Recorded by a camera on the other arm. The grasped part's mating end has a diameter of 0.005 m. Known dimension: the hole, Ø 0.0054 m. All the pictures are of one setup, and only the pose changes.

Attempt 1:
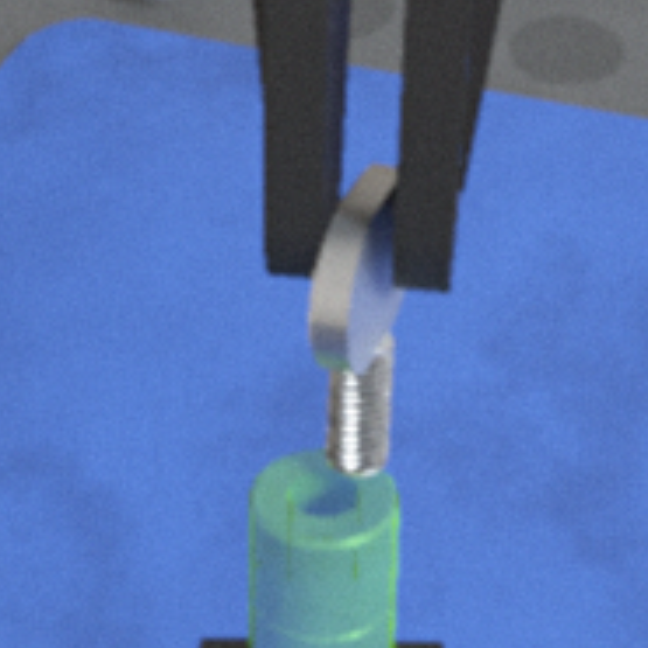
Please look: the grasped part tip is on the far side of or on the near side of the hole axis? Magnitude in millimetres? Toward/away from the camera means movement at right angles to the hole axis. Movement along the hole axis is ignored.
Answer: far side, 2.5 mm
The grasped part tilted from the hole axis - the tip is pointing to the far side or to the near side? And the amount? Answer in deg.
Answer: near side, 3 deg
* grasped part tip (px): (356, 459)
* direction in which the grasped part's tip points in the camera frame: [-0.03, 0.96, 0.29]

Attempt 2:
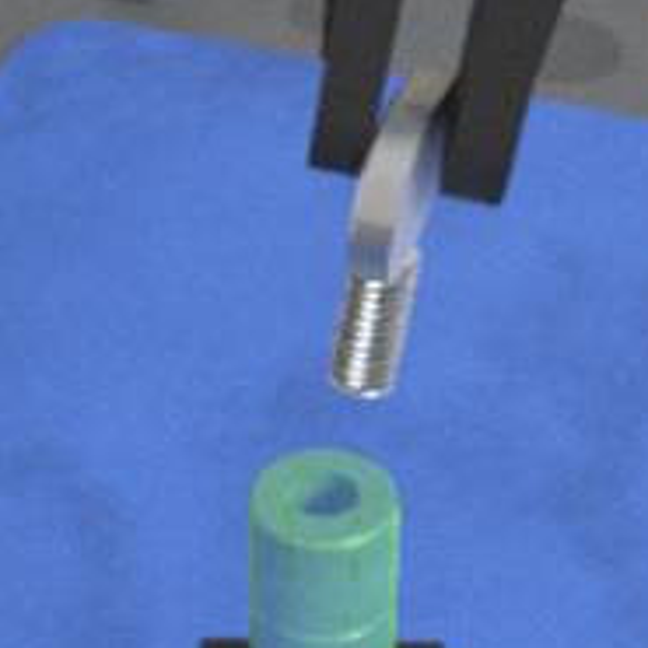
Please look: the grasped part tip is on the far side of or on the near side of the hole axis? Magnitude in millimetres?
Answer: near side, 2.2 mm
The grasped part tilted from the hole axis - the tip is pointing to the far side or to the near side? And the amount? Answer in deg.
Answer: near side, 3 deg
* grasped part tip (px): (360, 379)
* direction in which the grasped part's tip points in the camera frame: [-0.18, 0.94, 0.28]

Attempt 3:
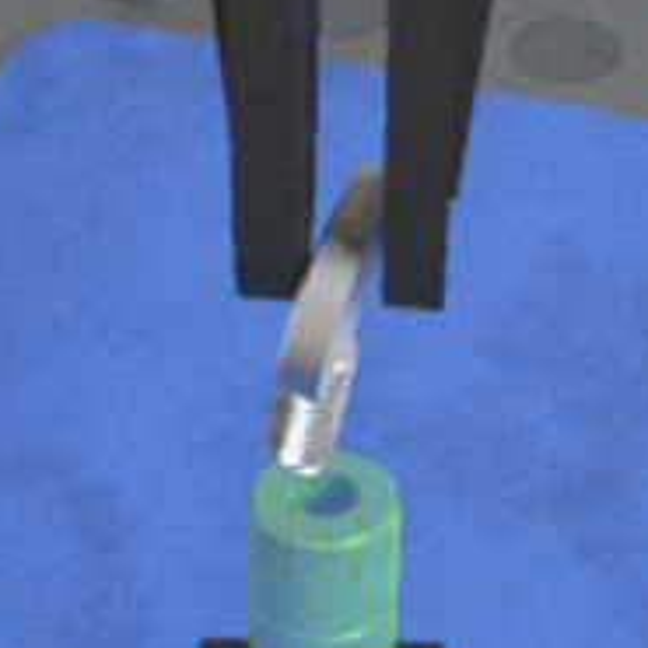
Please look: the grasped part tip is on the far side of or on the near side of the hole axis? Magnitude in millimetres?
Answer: near side, 3.3 mm
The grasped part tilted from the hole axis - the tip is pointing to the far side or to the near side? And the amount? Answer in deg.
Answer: far side, 10 deg
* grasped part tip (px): (297, 450)
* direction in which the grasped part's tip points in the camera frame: [-0.18, 0.85, 0.49]

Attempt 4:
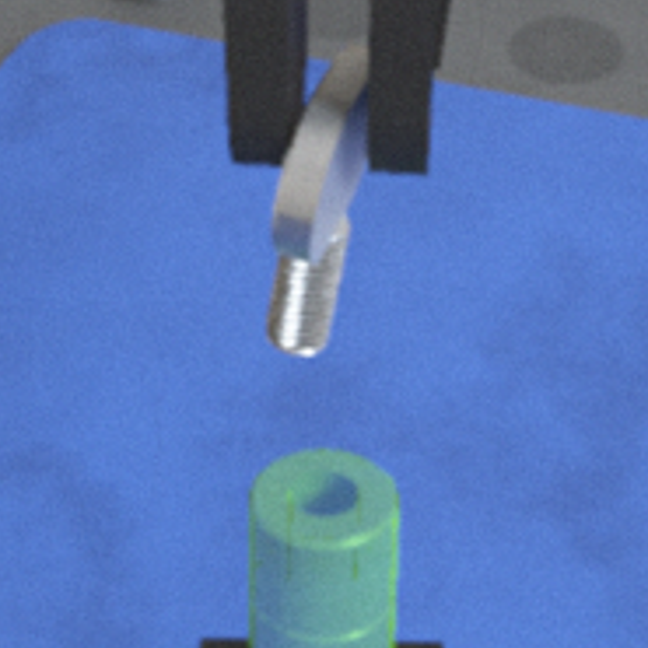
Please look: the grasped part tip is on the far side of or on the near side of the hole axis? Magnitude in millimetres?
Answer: far side, 3.1 mm
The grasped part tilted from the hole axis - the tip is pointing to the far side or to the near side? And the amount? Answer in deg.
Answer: far side, 6 deg
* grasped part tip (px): (295, 335)
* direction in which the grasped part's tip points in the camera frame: [-0.16, 0.89, 0.42]

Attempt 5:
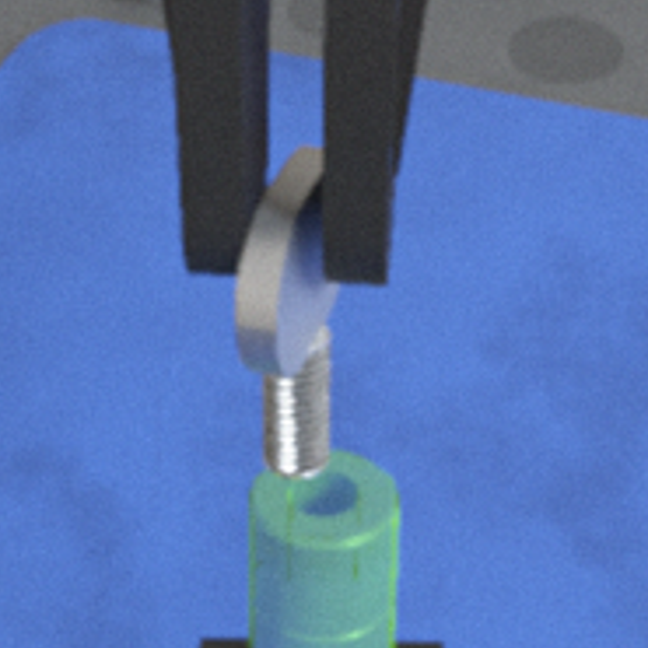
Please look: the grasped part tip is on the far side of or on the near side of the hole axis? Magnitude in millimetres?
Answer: near side, 4.5 mm
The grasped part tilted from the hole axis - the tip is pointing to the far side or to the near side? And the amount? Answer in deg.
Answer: 0 deg
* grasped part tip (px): (295, 459)
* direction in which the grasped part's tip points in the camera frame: [-0.01, 0.94, 0.34]

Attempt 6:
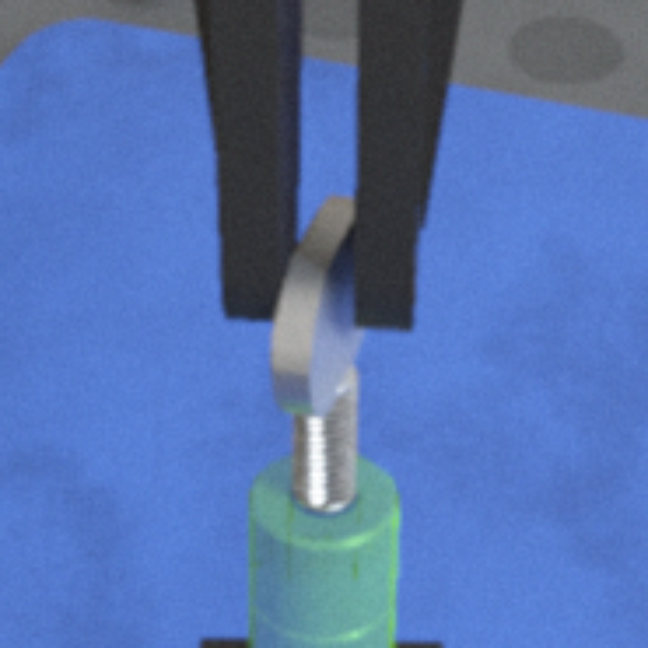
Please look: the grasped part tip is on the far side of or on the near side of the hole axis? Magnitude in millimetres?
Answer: 0.0 mm
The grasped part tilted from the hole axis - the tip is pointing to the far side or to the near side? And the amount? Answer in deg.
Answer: 0 deg
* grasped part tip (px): (324, 491)
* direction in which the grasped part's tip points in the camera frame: [-0.01, 0.94, 0.34]

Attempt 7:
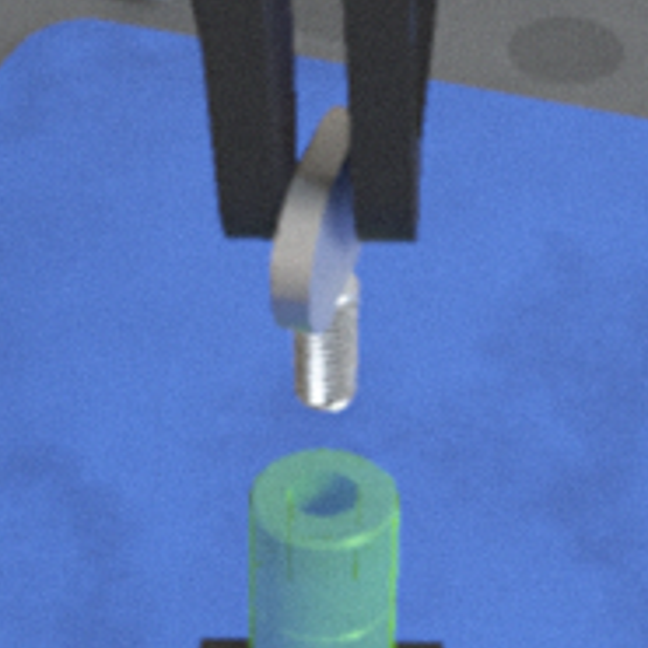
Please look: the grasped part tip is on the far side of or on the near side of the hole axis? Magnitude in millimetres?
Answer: far side, 3.7 mm
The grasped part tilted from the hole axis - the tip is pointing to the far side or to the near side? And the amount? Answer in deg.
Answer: far side, 9 deg
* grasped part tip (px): (324, 389)
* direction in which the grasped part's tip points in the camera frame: [0.00, 0.87, 0.49]

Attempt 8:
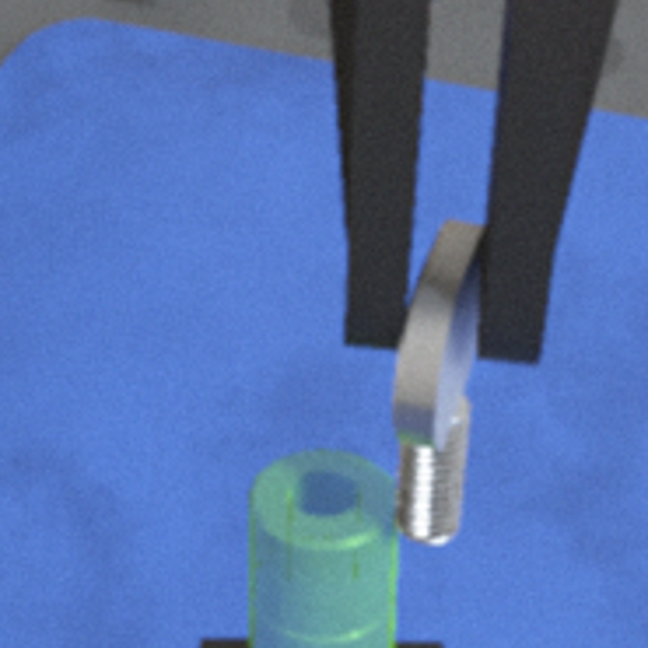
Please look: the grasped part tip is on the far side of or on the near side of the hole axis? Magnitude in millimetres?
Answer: near side, 3.2 mm
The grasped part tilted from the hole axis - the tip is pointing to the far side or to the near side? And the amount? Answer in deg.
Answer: 0 deg
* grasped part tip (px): (426, 523)
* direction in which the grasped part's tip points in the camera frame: [-0.04, 0.94, 0.34]
